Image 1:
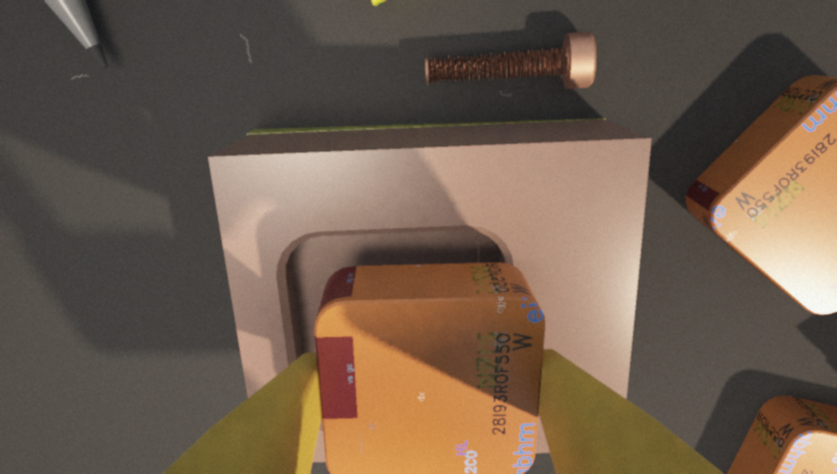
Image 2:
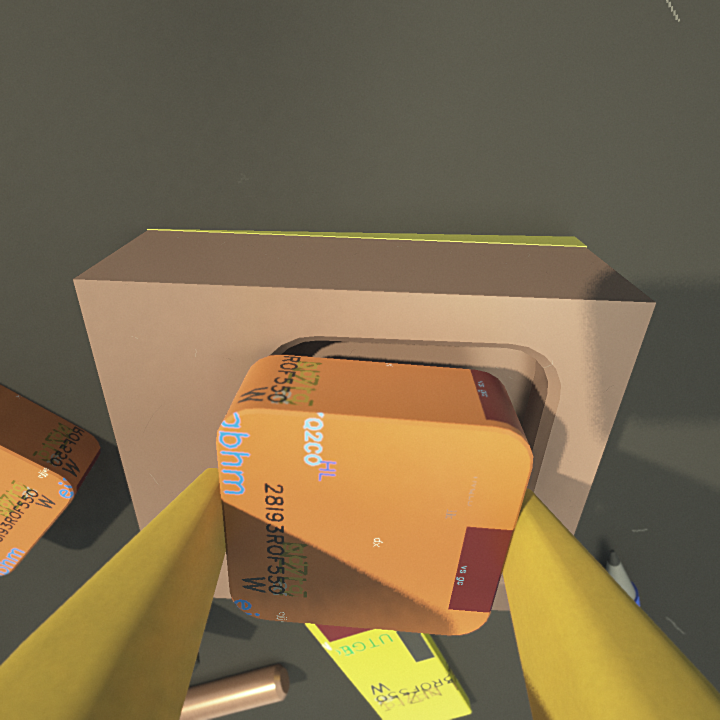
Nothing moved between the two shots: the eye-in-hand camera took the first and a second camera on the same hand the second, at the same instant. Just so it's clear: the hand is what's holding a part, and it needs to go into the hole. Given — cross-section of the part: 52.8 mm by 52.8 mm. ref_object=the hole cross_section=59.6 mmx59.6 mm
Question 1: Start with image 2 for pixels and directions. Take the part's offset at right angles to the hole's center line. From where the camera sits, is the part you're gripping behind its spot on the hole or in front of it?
In front
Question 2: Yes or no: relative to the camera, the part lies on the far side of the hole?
No
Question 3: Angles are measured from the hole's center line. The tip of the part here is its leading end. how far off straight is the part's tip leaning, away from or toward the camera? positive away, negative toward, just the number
+2°
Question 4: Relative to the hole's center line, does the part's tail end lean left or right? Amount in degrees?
Left, 1°
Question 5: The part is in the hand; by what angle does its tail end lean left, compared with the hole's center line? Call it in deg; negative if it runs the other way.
+1
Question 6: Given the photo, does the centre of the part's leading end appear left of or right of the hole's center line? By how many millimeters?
Left, 7.4 mm
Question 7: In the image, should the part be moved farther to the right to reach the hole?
Yes
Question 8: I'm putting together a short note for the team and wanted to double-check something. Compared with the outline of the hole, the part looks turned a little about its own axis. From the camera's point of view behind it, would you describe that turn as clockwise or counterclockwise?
Clockwise
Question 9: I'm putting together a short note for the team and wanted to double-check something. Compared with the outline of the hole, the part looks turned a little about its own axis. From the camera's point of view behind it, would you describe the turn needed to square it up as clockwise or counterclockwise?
Counterclockwise
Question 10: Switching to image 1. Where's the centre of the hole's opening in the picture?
[398, 336]
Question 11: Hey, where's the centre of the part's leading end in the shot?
[426, 352]
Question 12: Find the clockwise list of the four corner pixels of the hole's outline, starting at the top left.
[278, 240], [507, 230], [504, 421], [303, 429]
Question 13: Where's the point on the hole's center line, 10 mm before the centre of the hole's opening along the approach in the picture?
[398, 355]
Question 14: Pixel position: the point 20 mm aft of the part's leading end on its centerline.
[430, 398]
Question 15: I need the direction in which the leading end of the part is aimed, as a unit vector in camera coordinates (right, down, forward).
[-0.03, -0.36, 0.93]
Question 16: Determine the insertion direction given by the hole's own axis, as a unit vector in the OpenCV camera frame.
[-0.01, -0.33, 0.94]
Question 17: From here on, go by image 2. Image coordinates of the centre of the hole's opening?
[401, 462]
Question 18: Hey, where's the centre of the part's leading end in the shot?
[369, 467]
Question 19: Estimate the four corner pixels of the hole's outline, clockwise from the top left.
[264, 342], [562, 354], [508, 555], [278, 546]
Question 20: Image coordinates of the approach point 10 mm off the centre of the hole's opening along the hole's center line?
[404, 494]
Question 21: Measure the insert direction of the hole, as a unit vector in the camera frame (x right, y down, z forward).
[0.03, -0.49, 0.87]
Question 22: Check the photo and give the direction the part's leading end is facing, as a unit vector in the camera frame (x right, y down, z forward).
[0.05, -0.46, 0.89]
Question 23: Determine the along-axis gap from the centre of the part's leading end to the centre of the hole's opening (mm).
4.7 mm
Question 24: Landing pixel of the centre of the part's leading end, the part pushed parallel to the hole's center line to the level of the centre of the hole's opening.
[369, 453]
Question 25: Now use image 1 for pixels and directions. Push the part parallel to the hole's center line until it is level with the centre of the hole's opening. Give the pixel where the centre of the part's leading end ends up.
[426, 343]
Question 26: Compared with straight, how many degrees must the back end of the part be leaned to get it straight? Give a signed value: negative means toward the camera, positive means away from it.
-2°
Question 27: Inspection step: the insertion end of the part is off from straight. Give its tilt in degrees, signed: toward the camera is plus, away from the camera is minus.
2°
